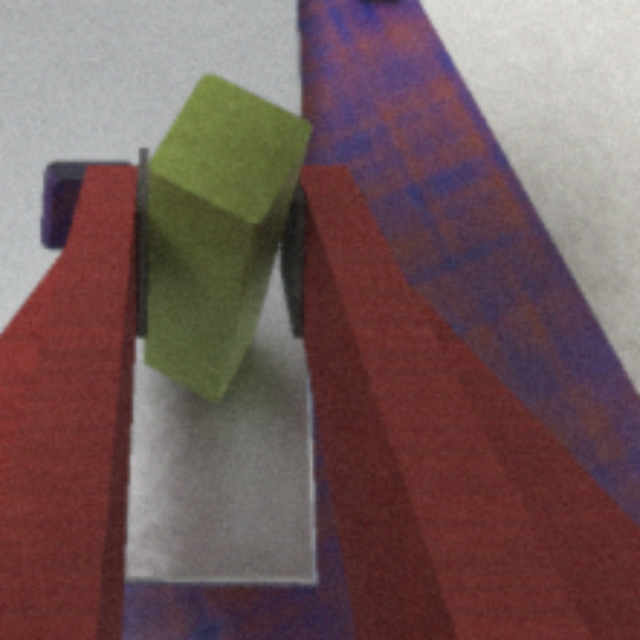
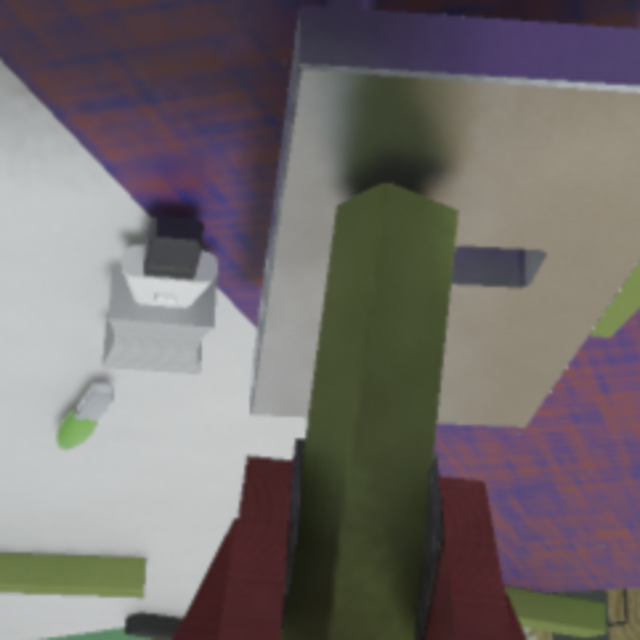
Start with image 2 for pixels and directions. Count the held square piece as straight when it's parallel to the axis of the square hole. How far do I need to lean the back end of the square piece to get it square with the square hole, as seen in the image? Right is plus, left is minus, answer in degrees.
6.4°

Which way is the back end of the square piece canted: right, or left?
It's canted left.

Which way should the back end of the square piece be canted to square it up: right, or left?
It should be canted right.

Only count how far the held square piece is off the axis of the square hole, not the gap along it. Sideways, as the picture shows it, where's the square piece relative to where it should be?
Too far left

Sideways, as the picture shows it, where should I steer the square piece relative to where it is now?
Further right

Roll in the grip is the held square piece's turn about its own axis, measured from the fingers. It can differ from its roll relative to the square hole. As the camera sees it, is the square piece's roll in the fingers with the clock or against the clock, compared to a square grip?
with the clock

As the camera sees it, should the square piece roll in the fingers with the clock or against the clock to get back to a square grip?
against the clock

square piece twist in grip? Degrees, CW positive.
+28.9°

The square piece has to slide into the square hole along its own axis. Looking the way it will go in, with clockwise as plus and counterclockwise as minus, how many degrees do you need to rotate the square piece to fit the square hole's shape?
-28.0°

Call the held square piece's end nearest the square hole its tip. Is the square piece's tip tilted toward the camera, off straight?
Yes.

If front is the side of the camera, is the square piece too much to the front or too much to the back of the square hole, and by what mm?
Too much to the front, 19.7 mm.
